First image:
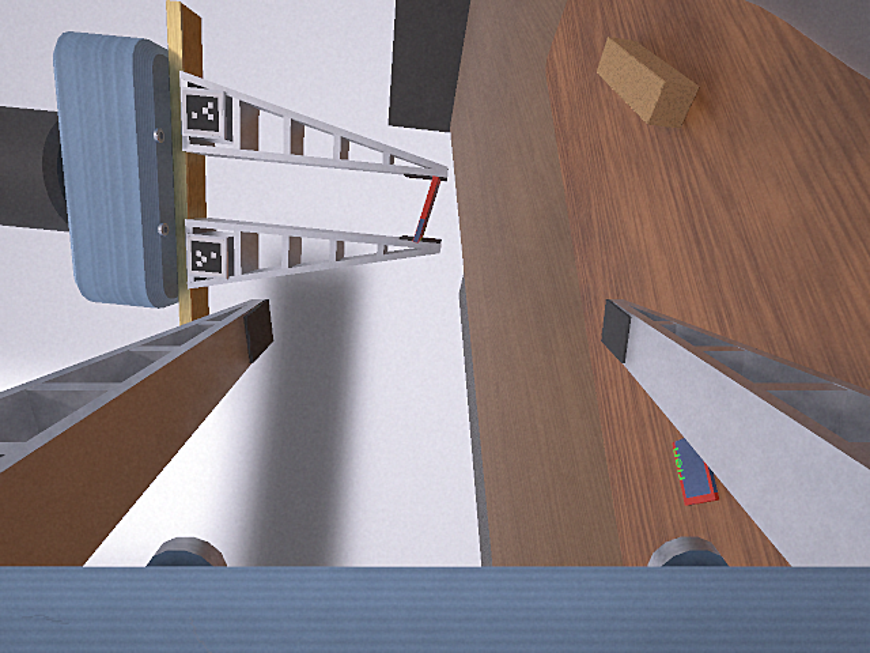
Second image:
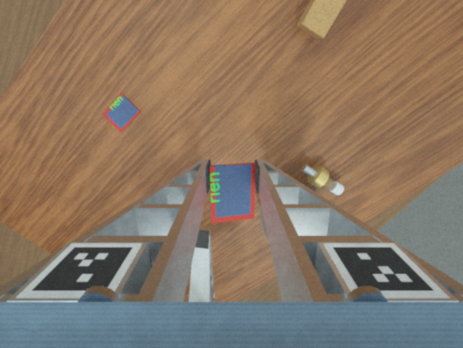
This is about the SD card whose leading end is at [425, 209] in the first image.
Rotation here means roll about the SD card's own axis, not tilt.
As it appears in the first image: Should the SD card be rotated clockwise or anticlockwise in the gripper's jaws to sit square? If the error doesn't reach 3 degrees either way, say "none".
Anticlockwise
